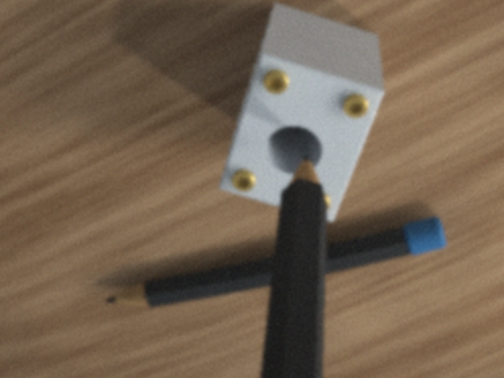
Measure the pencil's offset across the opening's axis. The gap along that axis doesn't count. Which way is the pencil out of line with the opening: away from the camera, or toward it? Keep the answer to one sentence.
It is out of line toward the camera.
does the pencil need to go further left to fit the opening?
yes
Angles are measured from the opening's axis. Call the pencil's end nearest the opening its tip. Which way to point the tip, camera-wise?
Away from the camera.
